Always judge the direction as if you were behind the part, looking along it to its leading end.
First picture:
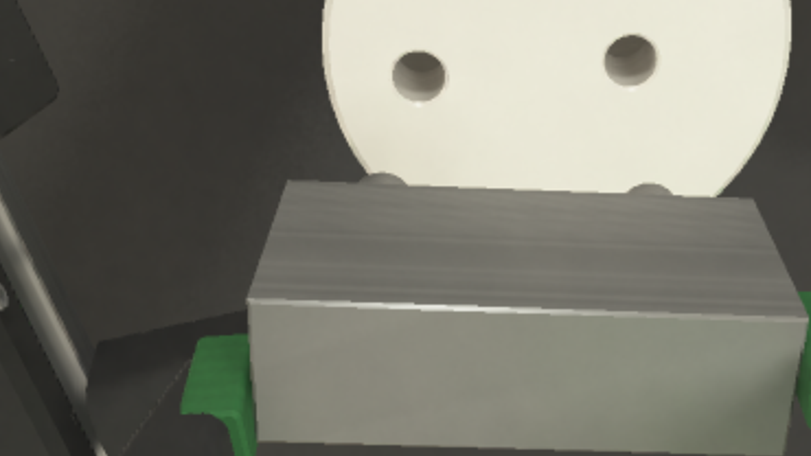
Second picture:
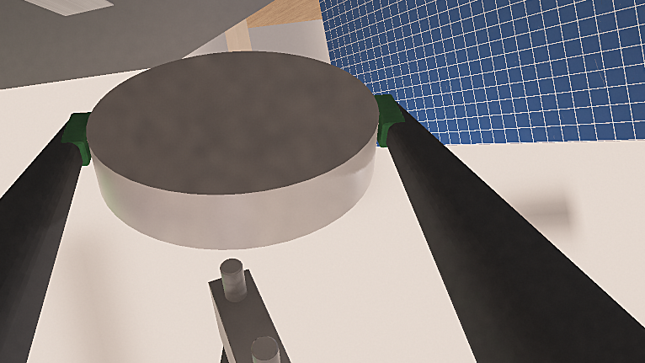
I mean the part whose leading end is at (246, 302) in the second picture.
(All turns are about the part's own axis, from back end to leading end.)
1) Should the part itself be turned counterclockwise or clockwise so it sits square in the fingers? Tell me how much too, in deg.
Counterclockwise, 7°

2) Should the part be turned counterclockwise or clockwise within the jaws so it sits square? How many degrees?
Counterclockwise, 7°
